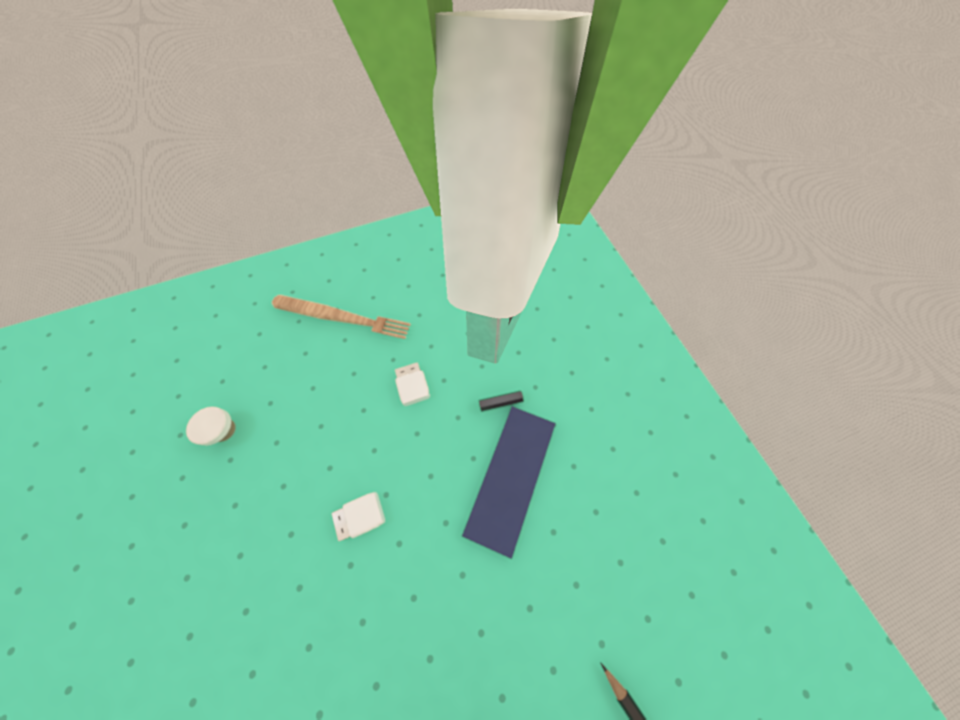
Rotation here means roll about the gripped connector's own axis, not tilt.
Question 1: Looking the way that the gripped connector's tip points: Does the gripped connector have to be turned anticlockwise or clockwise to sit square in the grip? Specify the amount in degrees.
anticlockwise, 16 degrees
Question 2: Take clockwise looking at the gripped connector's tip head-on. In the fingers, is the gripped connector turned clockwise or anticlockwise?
anticlockwise
